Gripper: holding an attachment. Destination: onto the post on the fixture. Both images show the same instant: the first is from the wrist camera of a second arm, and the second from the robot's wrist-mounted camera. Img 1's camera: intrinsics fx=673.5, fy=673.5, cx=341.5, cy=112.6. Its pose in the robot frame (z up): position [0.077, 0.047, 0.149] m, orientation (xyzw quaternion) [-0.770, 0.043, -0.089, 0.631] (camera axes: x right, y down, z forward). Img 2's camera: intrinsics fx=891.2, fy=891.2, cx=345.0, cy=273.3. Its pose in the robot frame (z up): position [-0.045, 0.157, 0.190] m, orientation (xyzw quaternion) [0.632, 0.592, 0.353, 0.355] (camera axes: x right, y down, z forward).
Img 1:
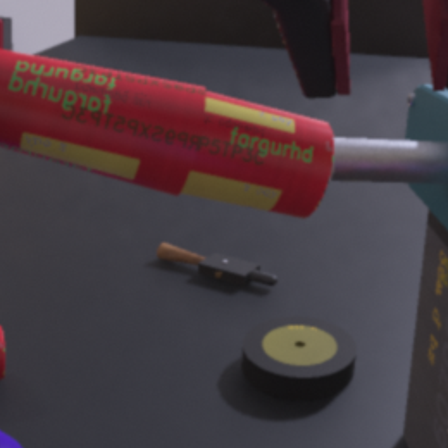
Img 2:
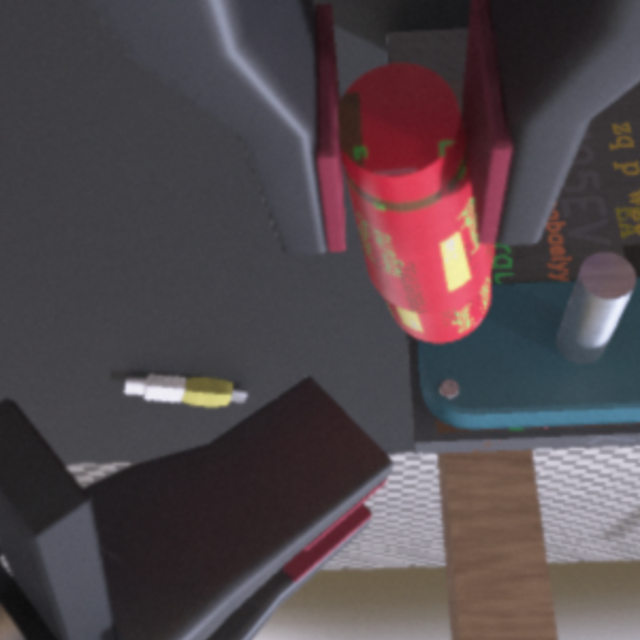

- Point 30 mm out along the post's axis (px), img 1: [203, 155]
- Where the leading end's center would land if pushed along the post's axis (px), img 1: [361, 171]
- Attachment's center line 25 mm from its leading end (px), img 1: [184, 139]

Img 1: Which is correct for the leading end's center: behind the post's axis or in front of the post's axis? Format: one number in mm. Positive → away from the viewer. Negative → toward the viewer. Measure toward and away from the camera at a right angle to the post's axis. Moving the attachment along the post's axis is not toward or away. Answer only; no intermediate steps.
-34

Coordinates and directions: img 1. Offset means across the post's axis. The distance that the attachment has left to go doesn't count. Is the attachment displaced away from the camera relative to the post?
No

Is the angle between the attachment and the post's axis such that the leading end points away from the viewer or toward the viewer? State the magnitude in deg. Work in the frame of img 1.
Away, 10 degrees

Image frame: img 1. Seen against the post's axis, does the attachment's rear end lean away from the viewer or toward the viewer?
Toward

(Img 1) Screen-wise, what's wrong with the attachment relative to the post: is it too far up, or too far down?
It's too far down on the screen.

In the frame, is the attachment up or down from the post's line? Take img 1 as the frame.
It's down from the line in the frame.
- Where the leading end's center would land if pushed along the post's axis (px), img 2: [436, 314]
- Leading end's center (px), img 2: [438, 291]

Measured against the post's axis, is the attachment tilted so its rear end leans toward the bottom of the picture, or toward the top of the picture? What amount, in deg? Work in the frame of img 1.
Up, 11 degrees

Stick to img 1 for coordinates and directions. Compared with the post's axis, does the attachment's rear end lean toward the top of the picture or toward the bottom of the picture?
Up
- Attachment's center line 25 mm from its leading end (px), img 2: [428, 249]
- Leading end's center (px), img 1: [314, 170]
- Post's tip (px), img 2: [607, 275]
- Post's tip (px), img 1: [330, 159]
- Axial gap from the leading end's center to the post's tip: 9 mm

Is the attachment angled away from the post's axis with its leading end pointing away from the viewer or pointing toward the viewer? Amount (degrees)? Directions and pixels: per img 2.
Away, 15 degrees

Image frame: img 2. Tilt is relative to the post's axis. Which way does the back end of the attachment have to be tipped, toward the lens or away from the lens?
Away from the lens
